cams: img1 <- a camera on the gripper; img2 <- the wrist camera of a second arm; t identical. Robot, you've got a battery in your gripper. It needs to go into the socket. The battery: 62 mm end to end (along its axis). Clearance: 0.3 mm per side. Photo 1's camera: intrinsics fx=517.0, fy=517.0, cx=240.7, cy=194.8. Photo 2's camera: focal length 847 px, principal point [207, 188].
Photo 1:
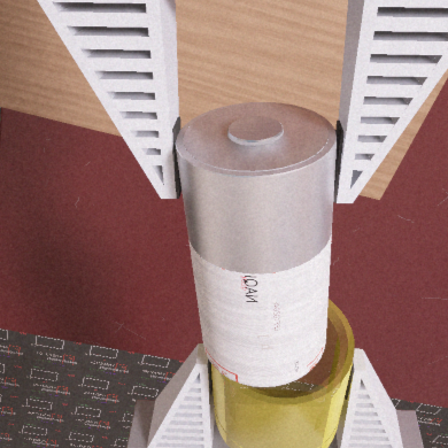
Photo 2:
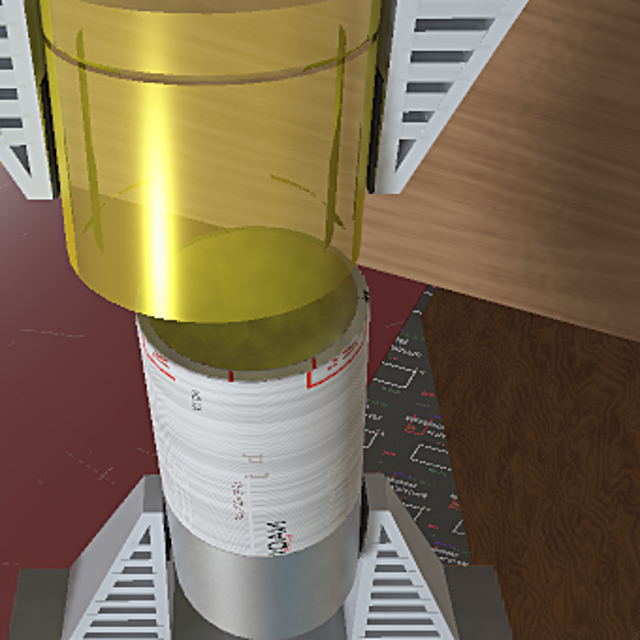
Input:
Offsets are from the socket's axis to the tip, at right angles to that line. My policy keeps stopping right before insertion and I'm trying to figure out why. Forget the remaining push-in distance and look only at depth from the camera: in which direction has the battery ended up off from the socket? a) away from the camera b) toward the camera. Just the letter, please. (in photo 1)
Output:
b

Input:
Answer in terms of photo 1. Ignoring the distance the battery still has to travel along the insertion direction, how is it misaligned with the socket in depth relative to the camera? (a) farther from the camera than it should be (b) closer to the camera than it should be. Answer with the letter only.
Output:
b

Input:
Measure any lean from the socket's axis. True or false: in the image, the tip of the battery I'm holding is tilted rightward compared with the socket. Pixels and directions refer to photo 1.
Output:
True

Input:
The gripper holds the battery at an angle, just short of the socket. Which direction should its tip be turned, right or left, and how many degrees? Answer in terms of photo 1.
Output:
Left, 3 degrees

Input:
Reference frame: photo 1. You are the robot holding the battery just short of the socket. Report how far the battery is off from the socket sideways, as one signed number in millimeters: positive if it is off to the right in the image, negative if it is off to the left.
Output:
-4.9 mm

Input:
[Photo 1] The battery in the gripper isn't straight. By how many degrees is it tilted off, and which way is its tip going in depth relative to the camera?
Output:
5°, tip toward the camera
